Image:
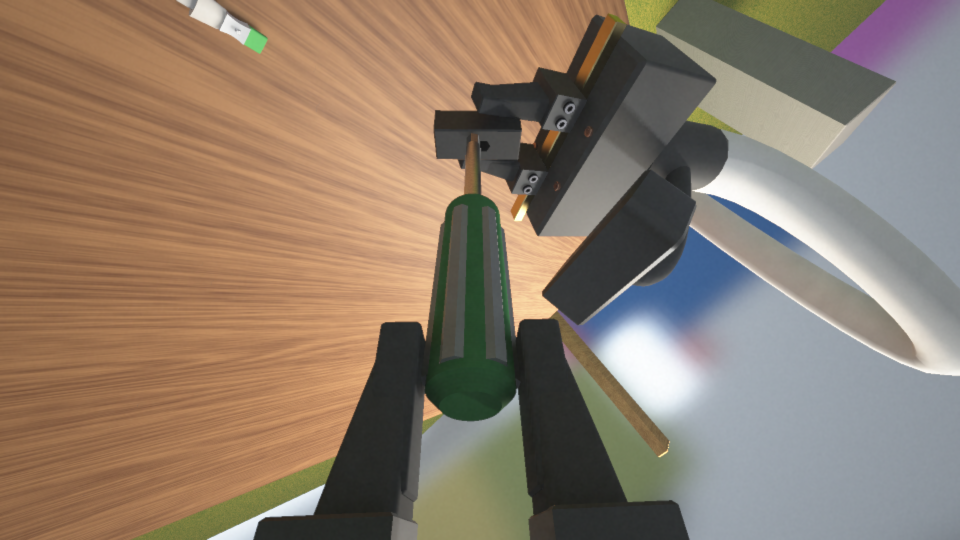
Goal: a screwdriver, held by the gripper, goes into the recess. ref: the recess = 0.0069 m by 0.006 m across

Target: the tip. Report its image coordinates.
(473, 139)
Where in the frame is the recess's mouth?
(483, 146)
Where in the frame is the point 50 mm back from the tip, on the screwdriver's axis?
(472, 193)
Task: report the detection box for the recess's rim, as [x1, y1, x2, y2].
[476, 140, 490, 151]
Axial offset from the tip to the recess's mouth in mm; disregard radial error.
1.5 mm
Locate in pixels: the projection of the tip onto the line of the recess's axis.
(483, 148)
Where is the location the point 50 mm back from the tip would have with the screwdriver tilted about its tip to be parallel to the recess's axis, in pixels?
(473, 219)
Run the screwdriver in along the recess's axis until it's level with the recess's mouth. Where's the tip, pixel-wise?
(473, 137)
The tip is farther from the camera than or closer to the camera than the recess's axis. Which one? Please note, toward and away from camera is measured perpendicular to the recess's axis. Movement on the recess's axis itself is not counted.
closer
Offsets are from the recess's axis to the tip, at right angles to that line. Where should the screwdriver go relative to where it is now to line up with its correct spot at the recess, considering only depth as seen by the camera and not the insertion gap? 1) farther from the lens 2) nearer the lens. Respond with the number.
1
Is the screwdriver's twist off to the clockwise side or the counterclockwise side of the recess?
clockwise
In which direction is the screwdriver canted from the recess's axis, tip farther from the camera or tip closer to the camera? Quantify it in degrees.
farther, 14 deg
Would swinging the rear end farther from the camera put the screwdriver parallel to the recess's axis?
yes
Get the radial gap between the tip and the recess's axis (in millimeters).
6.9 mm
